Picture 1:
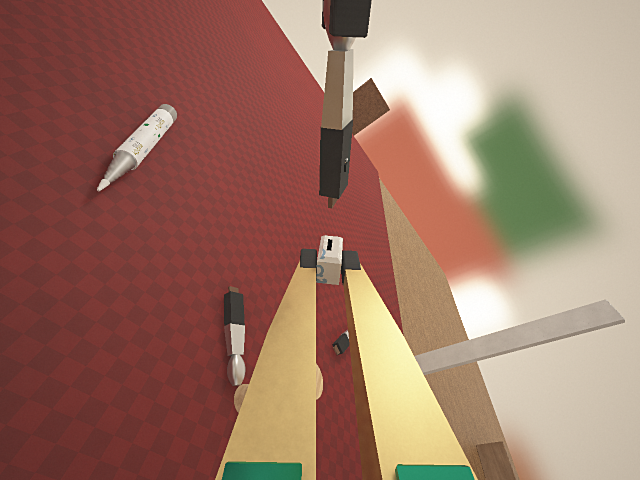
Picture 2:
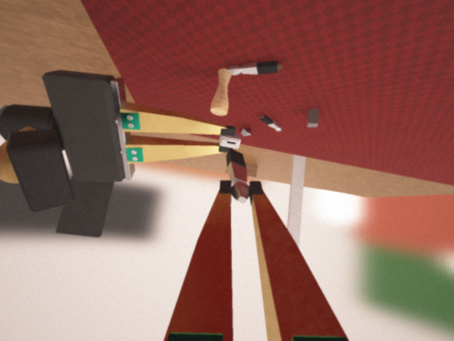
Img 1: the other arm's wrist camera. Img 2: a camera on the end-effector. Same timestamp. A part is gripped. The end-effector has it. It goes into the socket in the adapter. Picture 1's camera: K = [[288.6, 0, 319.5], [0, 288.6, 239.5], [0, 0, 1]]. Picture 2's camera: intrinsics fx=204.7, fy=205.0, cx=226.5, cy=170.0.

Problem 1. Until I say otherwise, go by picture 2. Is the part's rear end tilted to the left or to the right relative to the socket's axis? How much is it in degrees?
Left, 2°
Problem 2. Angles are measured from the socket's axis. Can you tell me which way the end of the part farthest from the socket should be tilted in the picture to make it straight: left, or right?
Right
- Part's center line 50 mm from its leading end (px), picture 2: [237, 175]
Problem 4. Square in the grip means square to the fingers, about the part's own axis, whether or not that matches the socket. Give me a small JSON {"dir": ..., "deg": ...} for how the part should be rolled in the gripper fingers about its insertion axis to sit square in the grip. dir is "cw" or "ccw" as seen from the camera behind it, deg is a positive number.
{"dir": "ccw", "deg": 25}
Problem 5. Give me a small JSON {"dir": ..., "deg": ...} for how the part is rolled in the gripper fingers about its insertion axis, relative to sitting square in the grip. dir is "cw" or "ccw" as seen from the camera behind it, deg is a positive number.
{"dir": "cw", "deg": 25}
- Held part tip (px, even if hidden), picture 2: [233, 151]
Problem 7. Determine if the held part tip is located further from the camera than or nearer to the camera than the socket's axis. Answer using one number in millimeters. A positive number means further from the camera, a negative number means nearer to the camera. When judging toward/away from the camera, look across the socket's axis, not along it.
0
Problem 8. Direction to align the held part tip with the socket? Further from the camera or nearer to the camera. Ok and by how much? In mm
0 mm
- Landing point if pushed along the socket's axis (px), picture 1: [329, 244]
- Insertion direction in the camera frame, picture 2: [-0.10, -0.52, 0.85]
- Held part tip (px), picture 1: [333, 203]
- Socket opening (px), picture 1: [329, 244]
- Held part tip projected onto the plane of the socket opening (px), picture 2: [231, 142]
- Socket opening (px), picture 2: [231, 142]
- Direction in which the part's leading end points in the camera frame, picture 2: [-0.04, -0.48, 0.87]
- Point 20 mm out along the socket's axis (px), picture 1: [332, 211]
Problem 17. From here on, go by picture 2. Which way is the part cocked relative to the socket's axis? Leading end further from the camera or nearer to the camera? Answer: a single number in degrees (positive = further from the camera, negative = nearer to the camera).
+3
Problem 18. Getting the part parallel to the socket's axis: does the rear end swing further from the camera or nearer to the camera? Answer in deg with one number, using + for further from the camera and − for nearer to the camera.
+3
